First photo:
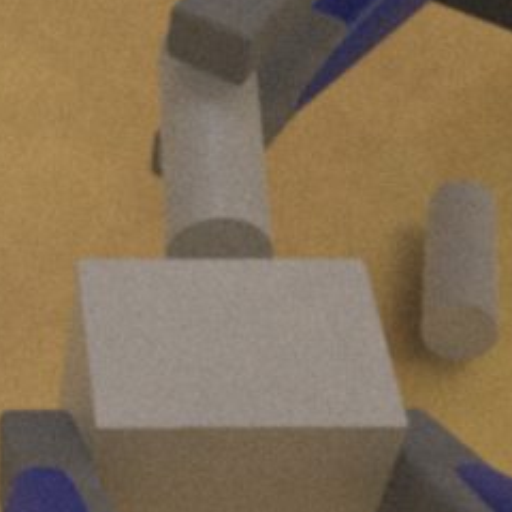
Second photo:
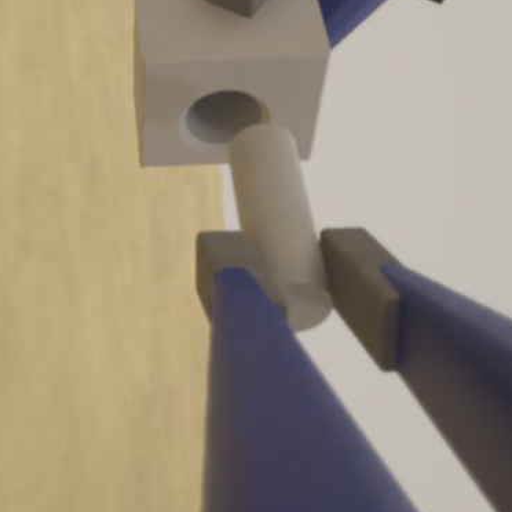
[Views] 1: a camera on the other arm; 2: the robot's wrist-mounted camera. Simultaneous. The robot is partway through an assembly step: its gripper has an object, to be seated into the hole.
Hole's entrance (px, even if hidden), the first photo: (174, 368)
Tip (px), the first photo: (219, 256)
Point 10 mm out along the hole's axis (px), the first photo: (163, 299)
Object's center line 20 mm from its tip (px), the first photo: (211, 136)
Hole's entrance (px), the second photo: (224, 122)
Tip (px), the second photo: (261, 149)
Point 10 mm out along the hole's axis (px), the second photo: (231, 162)
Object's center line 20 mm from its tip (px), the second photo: (278, 232)
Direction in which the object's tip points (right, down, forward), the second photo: [-0.02, -0.67, 0.74]
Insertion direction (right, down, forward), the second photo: [-0.04, -0.74, 0.67]
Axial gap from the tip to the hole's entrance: 12 mm
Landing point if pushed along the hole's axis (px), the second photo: (251, 99)
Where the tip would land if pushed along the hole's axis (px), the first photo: (235, 340)
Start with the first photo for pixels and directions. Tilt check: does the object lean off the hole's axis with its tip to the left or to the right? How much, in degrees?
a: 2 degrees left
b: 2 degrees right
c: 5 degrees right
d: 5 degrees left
d
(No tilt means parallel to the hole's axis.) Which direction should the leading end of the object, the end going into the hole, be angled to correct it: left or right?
right
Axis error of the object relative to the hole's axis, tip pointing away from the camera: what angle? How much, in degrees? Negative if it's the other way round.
-2
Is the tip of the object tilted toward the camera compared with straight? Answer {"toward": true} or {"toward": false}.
{"toward": true}
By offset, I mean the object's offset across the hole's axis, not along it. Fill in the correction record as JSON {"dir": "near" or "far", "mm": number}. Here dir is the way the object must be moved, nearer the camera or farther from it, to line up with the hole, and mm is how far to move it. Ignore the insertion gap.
{"dir": "far", "mm": 3}
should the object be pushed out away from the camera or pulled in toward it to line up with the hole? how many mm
pushed out away from the camera, 3 mm
